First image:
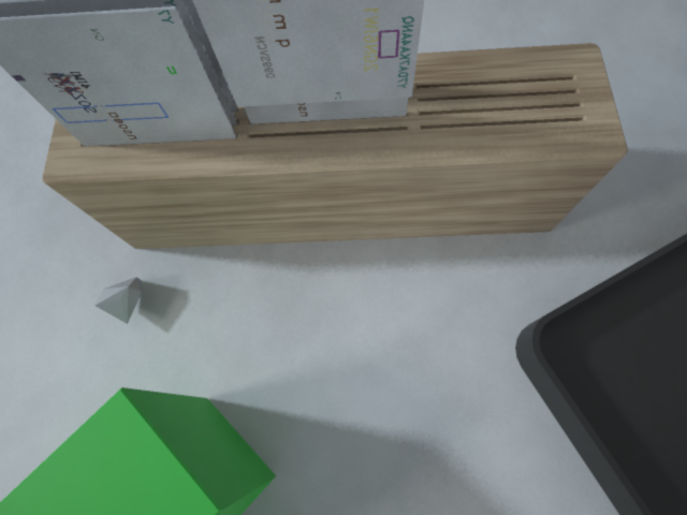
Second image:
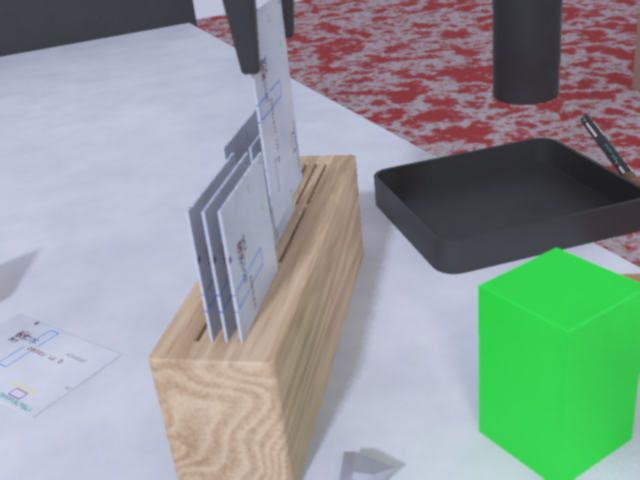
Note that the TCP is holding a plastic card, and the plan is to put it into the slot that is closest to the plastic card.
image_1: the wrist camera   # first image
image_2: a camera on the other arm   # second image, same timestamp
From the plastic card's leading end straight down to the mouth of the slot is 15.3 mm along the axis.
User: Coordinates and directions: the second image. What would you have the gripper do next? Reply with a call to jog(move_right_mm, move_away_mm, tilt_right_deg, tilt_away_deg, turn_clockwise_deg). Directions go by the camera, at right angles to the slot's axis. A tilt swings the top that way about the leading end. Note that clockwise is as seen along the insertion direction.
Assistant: jog(0.0, -0.1, 0, 0, 0)
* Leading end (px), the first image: (323,101)
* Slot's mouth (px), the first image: (327,131)
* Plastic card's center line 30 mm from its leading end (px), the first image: (312,20)
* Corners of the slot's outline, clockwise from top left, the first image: (251,133), (404,125), (405,128), (251,136)
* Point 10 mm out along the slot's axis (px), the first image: (325,112)
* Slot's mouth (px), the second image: (293,232)
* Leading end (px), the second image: (289,202)
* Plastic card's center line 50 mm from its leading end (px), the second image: (274,93)
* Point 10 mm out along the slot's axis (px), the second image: (290,213)
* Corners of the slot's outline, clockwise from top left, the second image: (303,208), (306,208), (281,260), (278,260)
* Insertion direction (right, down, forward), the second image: [0.10, 0.89, 0.45]
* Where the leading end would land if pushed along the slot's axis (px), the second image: (292,232)
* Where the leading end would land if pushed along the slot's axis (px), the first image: (328,131)
